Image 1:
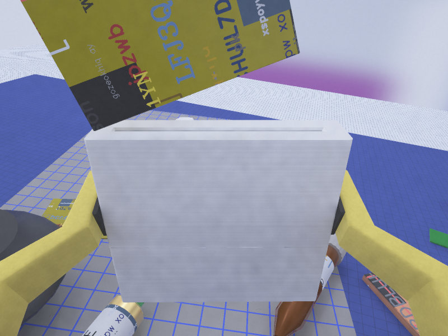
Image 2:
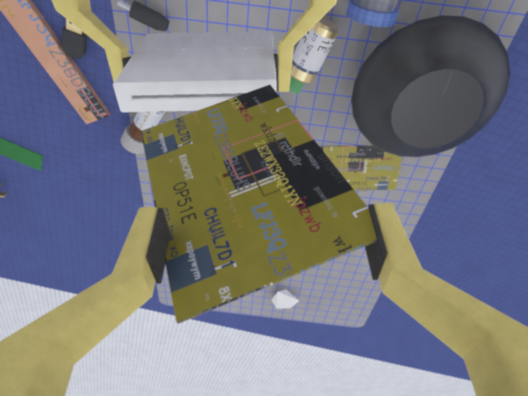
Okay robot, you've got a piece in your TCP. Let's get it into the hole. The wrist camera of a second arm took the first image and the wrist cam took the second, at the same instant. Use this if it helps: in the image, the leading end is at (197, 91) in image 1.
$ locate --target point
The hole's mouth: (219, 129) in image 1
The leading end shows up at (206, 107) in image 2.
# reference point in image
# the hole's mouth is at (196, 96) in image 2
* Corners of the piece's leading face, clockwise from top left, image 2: (144, 129), (266, 85), (267, 87), (145, 131)

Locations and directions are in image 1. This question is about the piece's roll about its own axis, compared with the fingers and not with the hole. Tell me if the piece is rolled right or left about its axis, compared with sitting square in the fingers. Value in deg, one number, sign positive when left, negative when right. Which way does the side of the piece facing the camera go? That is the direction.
-11
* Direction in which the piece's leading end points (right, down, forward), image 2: [-0.32, -0.64, 0.70]
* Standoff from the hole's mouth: 9.9 mm

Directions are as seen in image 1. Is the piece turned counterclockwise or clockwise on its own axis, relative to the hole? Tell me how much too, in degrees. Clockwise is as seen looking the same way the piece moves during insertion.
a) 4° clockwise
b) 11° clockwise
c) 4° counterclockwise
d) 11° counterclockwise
d

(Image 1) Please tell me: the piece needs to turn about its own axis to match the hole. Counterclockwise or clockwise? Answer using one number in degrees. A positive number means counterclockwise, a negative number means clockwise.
-11
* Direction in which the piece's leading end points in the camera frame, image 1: [0.31, 0.83, 0.47]
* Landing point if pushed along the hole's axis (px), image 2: (209, 96)
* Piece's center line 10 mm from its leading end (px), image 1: (182, 51)
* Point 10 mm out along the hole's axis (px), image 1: (218, 91)

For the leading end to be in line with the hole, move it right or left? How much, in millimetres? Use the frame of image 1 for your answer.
5.2 mm right

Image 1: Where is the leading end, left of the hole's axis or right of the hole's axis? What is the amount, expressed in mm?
5.2 mm left

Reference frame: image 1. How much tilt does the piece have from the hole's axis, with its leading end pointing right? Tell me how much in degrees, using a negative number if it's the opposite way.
+18

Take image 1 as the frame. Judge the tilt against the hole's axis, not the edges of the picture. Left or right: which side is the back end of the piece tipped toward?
Left
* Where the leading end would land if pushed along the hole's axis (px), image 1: (199, 128)

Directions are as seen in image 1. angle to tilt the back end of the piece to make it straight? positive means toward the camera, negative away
+2°
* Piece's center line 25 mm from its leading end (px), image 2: (222, 141)

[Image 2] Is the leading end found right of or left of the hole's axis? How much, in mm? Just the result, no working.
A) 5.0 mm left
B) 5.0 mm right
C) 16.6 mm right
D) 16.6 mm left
B

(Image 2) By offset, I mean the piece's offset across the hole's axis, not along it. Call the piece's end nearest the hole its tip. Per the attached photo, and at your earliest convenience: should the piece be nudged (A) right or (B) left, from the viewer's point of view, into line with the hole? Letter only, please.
B
